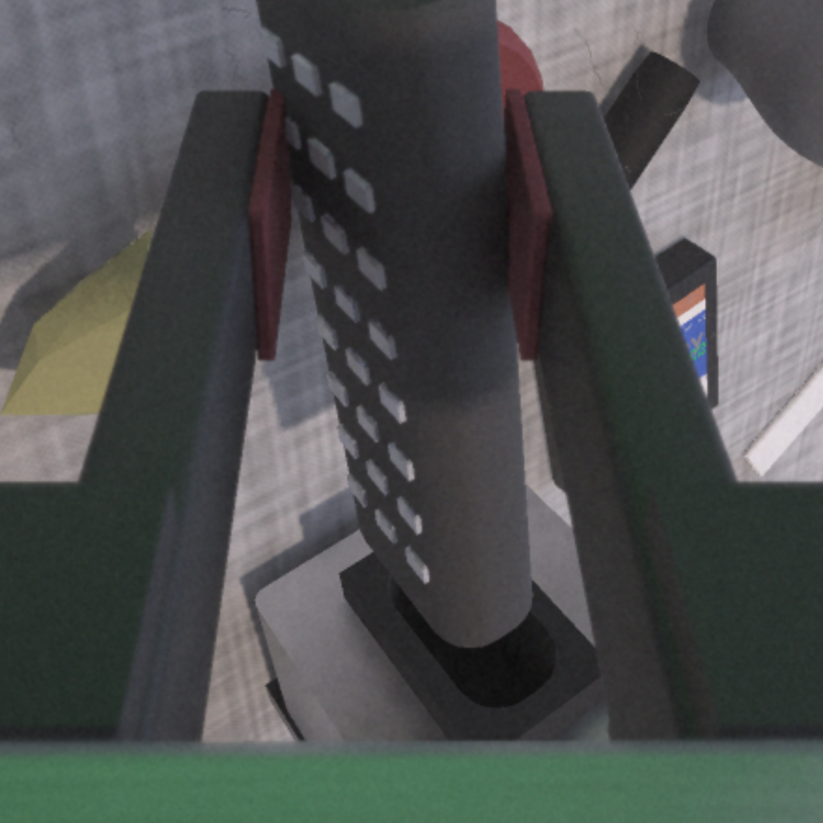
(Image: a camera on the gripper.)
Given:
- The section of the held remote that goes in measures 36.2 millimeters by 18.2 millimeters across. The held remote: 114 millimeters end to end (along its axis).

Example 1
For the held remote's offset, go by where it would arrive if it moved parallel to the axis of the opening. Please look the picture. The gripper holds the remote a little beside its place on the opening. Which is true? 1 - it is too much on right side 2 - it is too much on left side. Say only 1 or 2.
2

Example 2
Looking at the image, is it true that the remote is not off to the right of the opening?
Yes

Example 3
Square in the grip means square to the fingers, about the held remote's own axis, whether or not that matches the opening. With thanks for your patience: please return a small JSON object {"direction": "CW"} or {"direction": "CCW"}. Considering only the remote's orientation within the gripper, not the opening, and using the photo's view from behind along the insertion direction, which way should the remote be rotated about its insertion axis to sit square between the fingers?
{"direction": "CW"}

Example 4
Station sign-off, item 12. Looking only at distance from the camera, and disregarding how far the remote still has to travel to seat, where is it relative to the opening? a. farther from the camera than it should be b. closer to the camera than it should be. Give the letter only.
b
